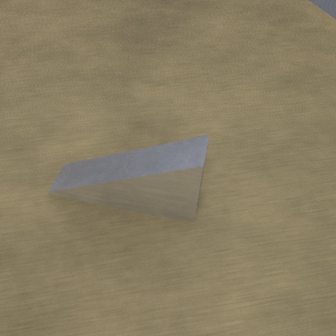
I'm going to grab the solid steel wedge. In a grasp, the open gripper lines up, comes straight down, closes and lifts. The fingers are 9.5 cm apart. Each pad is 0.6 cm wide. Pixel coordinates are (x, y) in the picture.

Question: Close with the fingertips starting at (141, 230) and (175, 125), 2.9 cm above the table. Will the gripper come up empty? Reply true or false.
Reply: false
